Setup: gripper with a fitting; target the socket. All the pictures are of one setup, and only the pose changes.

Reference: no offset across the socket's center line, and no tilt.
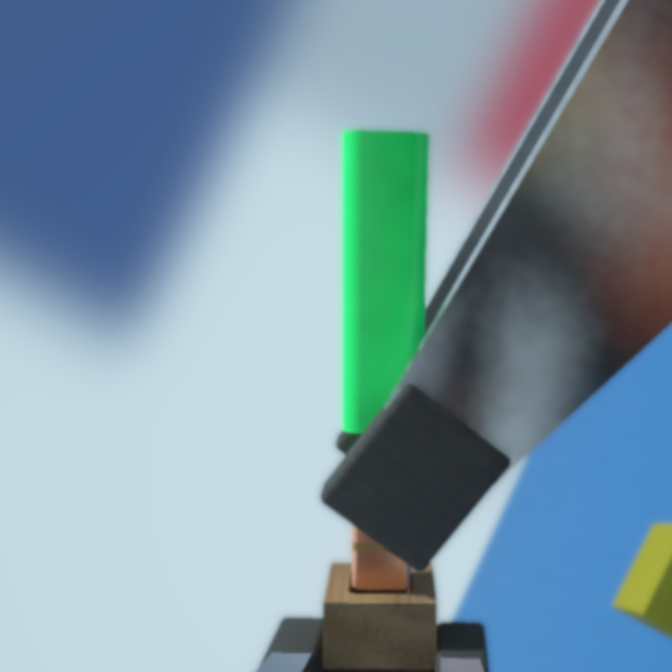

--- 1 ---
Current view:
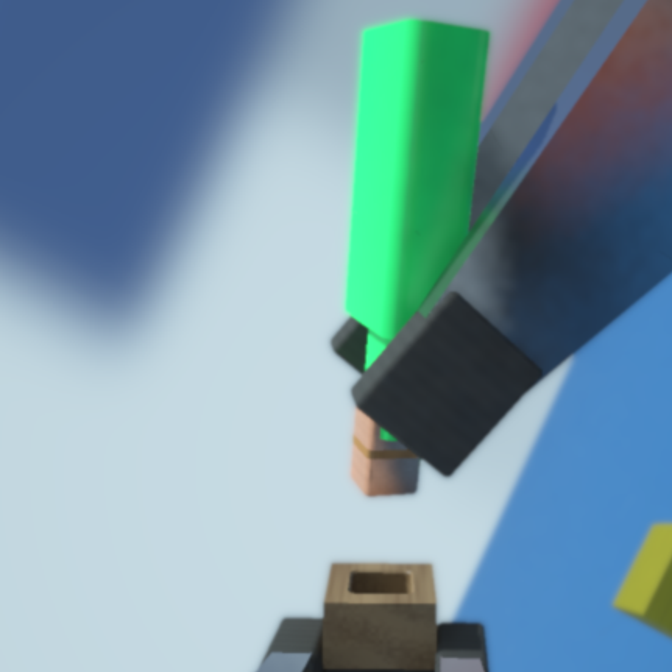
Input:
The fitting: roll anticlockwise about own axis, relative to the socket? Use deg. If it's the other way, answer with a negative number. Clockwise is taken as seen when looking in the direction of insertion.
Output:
20

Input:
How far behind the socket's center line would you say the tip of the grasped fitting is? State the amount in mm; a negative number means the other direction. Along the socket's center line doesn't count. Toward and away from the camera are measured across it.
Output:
4

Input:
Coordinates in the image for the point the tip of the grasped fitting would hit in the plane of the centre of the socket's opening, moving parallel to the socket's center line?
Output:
[382, 571]

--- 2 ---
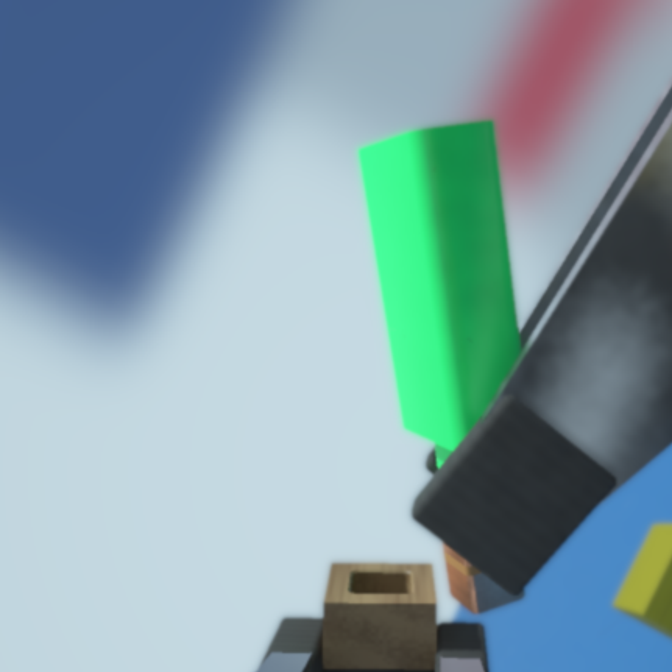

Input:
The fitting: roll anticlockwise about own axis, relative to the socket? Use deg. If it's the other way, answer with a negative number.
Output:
22

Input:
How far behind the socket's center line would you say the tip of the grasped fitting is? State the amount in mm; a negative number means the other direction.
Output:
-6

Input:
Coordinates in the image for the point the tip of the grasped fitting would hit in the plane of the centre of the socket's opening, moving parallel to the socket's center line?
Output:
[487, 603]

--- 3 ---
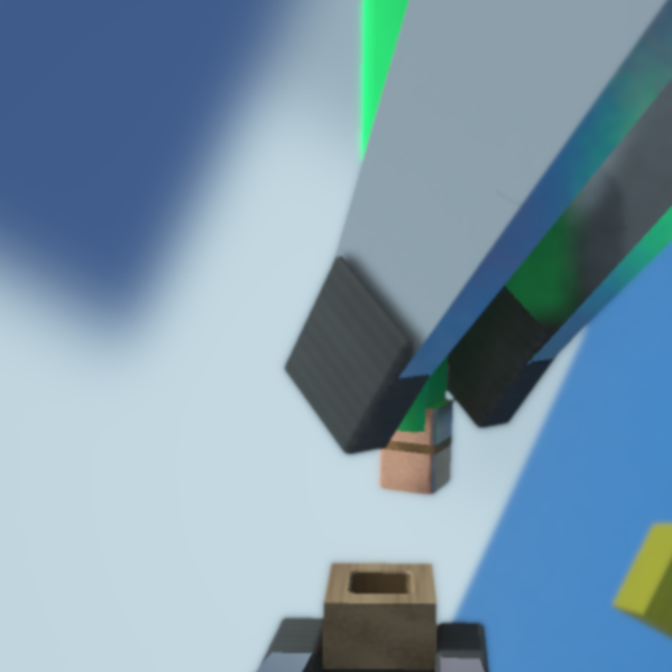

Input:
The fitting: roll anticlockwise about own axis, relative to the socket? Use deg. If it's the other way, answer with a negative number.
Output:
-22

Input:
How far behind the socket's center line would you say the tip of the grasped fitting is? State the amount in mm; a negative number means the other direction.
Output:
0

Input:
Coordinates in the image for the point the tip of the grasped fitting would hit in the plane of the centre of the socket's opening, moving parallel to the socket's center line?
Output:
[413, 583]

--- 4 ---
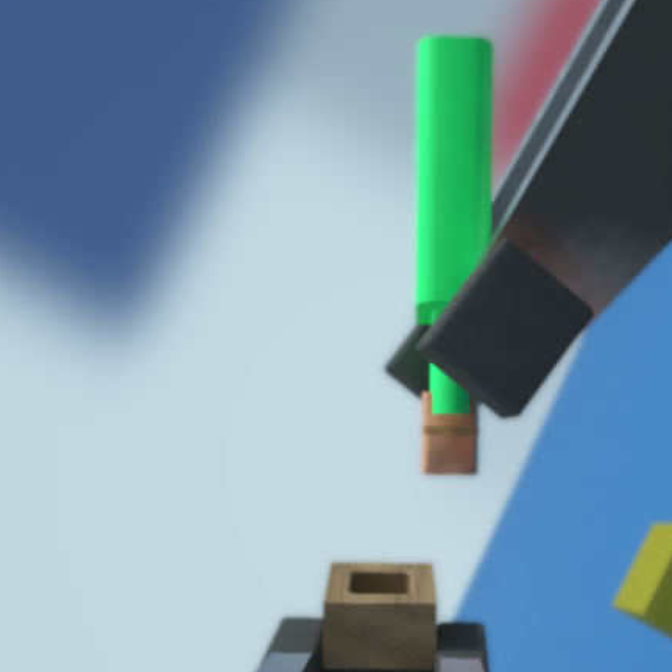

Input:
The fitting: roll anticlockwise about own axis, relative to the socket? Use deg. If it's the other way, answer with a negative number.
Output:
-1

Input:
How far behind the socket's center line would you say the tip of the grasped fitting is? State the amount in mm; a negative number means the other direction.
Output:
7

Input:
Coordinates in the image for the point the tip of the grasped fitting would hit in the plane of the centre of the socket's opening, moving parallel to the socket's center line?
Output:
[446, 565]

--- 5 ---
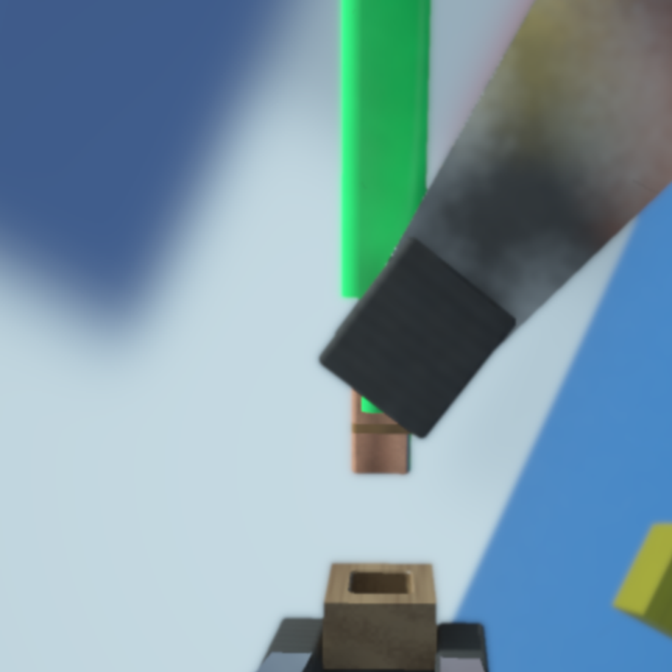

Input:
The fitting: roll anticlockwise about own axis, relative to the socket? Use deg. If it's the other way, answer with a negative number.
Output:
0

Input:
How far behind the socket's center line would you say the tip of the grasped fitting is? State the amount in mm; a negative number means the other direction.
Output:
0

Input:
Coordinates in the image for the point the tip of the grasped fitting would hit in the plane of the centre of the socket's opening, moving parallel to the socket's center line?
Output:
[380, 581]

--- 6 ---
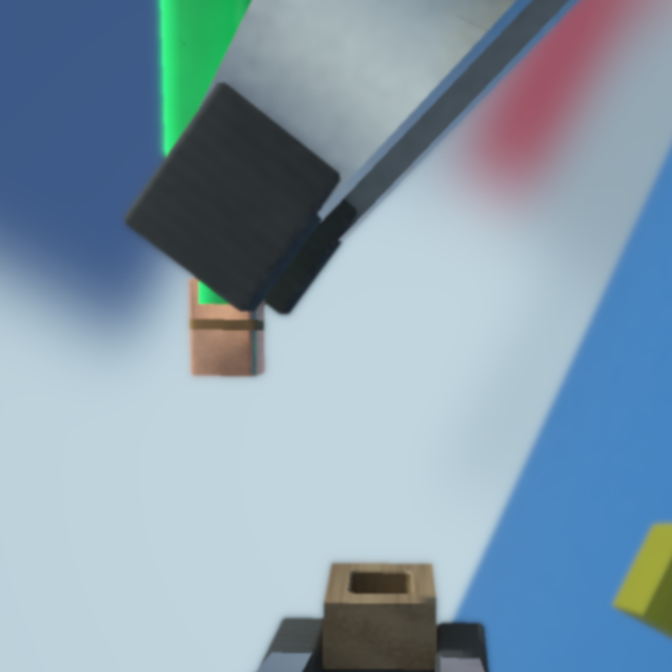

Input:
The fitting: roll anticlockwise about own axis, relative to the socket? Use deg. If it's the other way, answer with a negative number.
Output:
-1

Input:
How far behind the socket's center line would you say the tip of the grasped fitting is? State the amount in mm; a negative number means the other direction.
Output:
-4

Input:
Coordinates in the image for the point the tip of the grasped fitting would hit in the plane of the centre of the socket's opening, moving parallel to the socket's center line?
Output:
[236, 597]
